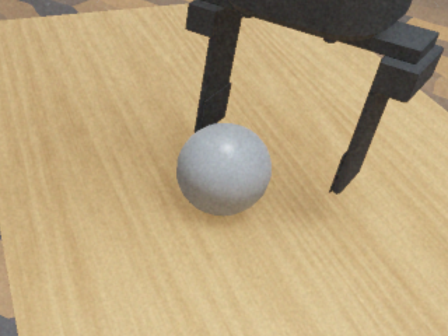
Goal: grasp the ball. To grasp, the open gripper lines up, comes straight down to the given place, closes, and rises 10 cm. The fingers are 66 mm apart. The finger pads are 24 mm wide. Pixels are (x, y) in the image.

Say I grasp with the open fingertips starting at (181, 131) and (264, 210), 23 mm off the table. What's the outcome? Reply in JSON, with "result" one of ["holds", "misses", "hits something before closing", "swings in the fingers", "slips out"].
{"result": "holds"}
